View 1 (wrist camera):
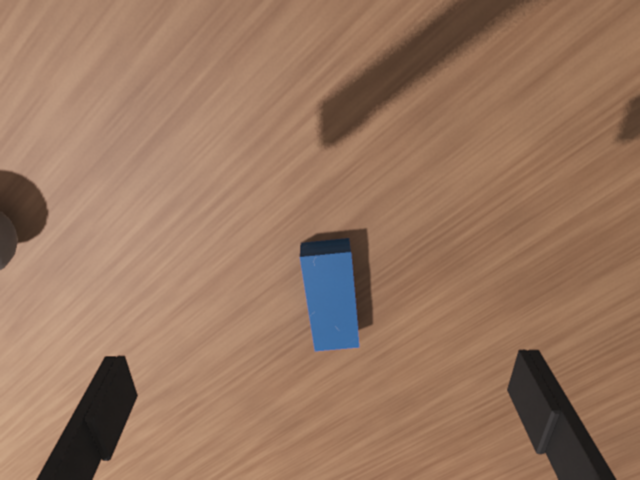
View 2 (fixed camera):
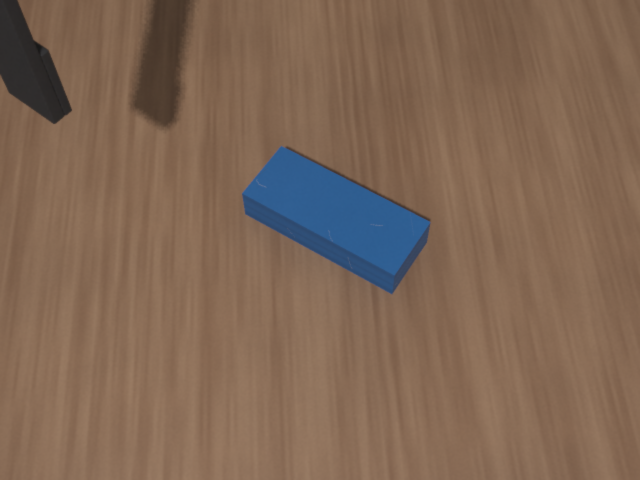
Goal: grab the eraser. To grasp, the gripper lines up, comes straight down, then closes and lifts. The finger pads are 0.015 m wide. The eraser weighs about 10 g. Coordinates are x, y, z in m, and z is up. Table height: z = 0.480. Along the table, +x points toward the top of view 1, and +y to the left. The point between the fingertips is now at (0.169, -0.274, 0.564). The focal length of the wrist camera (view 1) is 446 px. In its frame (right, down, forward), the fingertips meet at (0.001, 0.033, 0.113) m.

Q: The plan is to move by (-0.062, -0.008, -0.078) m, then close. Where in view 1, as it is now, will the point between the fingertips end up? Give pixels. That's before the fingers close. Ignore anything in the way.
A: (336, 338)

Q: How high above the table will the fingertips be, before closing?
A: 0.006 m

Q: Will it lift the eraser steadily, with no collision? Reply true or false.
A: true
